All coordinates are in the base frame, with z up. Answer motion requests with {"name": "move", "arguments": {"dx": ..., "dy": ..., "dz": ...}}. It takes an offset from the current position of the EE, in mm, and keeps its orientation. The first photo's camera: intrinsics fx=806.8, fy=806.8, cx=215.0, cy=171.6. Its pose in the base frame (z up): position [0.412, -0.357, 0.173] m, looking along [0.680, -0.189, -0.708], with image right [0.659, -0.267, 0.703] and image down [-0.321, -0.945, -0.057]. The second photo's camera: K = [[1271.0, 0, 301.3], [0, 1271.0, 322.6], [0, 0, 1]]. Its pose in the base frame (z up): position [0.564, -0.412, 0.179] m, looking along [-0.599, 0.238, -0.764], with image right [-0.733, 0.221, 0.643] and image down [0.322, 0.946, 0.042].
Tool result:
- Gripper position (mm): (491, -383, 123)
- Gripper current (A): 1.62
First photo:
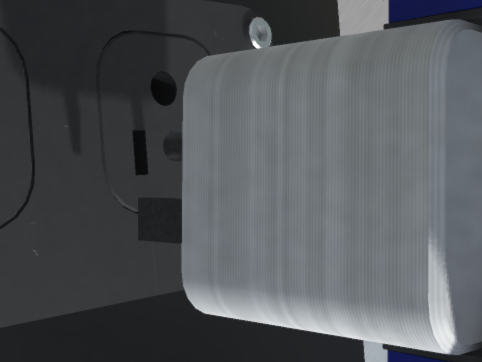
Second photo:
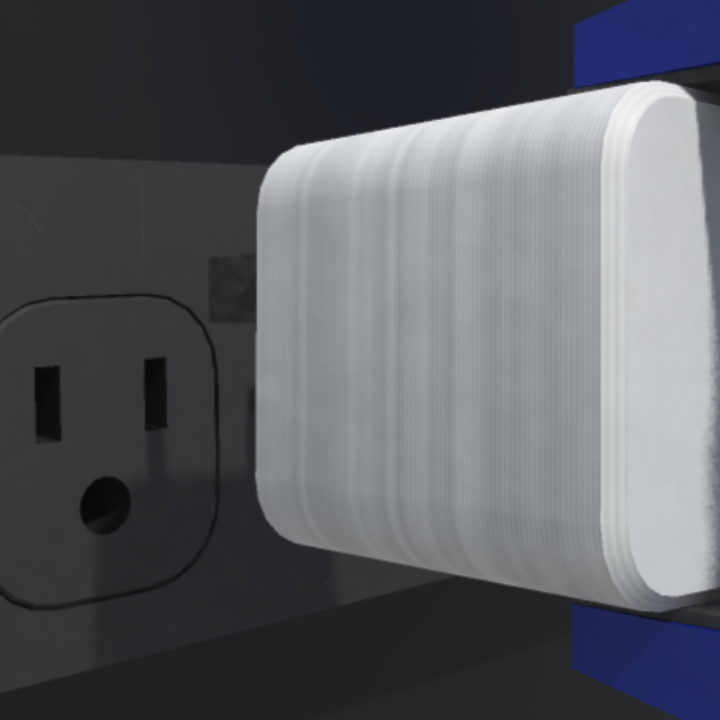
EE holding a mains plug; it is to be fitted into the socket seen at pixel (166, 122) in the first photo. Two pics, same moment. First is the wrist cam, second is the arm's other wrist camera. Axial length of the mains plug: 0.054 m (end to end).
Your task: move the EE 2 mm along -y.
{"name": "move", "arguments": {"dx": 0, "dy": -2, "dz": 0}}
